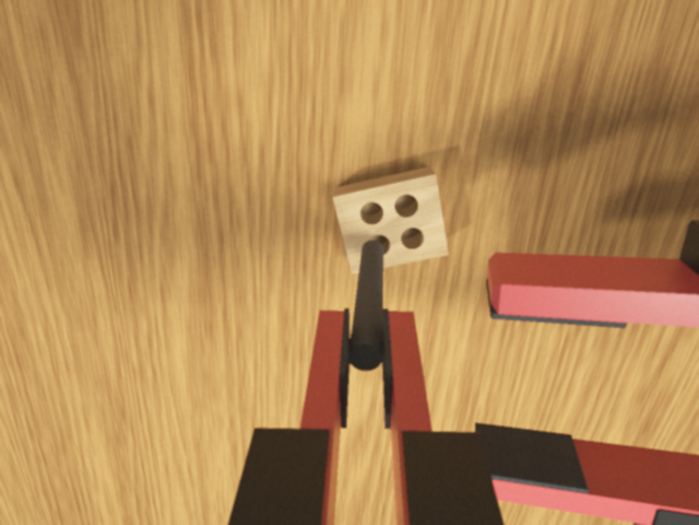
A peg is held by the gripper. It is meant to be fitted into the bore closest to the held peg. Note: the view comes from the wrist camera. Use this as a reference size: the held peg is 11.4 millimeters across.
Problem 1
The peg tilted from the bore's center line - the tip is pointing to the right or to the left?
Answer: right
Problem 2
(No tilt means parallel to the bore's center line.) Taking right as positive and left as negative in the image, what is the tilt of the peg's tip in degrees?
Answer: 3°
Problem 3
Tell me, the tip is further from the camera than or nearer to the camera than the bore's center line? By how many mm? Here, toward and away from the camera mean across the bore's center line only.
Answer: nearer, 0.4 mm
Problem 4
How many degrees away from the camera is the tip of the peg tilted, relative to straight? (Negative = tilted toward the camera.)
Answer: -4°
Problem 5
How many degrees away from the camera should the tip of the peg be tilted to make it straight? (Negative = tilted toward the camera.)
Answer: 4°
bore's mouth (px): (378, 245)
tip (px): (372, 250)
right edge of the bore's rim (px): (390, 244)
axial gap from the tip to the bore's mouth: 7.4 mm
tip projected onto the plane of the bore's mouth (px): (372, 245)
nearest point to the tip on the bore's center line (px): (379, 250)
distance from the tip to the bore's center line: 3.4 mm
